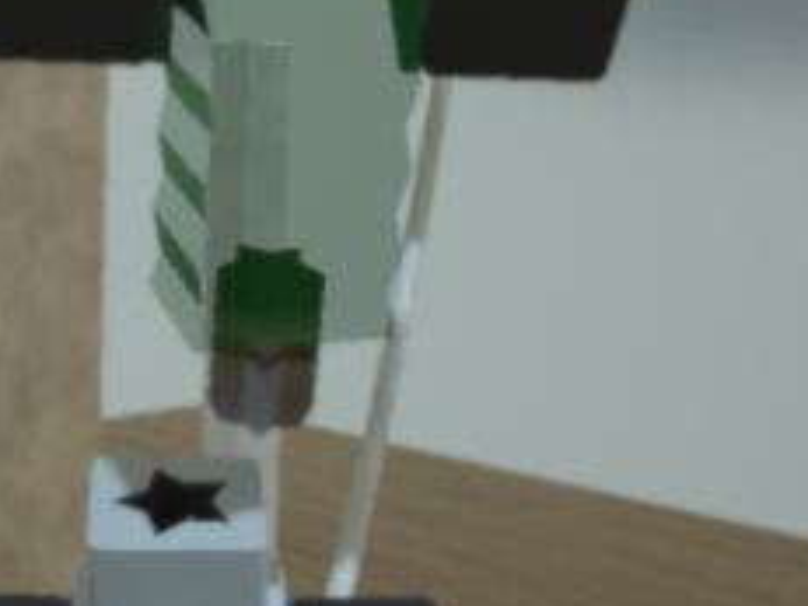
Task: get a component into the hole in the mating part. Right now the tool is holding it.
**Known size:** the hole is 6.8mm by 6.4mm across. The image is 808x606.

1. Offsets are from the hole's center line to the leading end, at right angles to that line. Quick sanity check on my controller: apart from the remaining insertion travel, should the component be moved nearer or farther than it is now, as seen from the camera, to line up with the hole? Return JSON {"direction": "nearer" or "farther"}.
{"direction": "farther"}
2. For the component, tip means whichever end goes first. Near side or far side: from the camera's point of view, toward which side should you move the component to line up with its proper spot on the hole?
Far side
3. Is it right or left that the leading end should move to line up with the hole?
left
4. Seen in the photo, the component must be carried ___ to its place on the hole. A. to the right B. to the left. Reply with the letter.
B
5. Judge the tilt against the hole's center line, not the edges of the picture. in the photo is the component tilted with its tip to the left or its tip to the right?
left
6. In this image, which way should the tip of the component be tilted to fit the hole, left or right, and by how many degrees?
Right, 4 degrees
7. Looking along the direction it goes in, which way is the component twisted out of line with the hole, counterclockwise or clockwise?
It's twisted 16° counterclockwise out of line.
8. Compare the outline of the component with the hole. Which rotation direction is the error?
Counterclockwise
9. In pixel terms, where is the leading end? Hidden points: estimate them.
(258, 417)
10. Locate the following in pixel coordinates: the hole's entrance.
(176, 501)
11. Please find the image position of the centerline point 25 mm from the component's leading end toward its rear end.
(290, 16)
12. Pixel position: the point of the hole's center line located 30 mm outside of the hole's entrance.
(166, 44)
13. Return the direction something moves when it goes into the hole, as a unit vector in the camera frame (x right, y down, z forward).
[0.05, 0.93, 0.35]
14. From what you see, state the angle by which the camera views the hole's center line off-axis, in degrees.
57°
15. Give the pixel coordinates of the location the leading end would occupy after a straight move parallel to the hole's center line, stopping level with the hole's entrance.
(258, 514)
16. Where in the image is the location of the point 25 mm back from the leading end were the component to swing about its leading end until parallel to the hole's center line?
(259, 16)
